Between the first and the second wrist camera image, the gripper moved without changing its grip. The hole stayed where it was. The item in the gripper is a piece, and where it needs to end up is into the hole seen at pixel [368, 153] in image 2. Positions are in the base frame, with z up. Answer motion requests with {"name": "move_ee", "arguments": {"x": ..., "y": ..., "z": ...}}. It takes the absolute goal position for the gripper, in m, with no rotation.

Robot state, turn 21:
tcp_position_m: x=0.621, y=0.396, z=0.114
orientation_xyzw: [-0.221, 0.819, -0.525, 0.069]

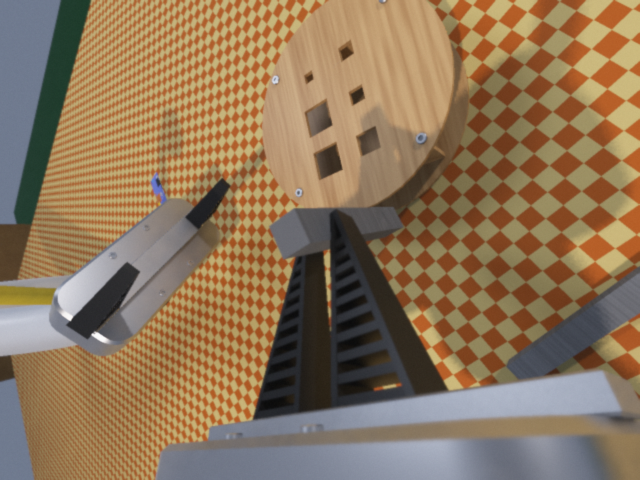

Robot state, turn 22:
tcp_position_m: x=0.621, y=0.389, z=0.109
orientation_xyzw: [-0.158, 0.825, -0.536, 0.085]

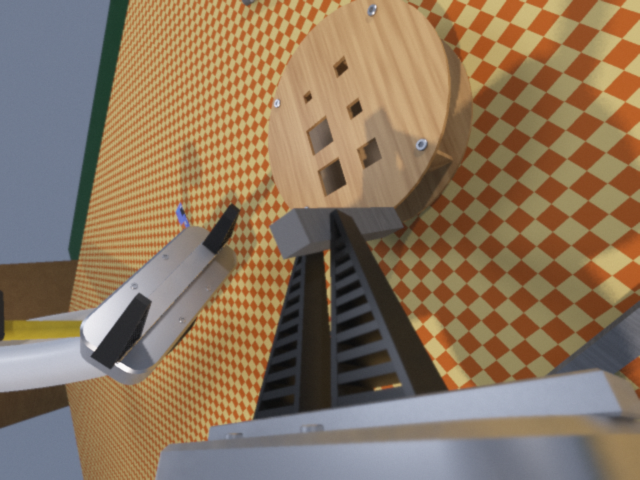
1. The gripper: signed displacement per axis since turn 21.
x=0.000, y=-0.007, z=-0.005
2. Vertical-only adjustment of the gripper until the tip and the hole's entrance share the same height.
{"name": "move_ee", "arguments": {"x": 0.621, "y": 0.389, "z": 0.107}}
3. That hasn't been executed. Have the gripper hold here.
{"name": "move_ee", "arguments": {"x": 0.621, "y": 0.389, "z": 0.109}}
